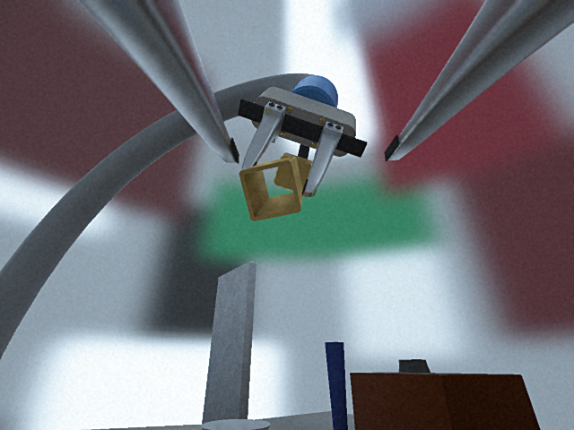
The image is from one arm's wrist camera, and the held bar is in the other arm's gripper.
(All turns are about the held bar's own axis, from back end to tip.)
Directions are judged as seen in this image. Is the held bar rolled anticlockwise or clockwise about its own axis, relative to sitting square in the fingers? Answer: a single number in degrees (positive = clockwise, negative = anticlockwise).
-31
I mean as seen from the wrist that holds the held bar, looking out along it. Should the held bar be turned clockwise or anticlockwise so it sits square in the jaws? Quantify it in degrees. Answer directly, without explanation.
31° anticlockwise
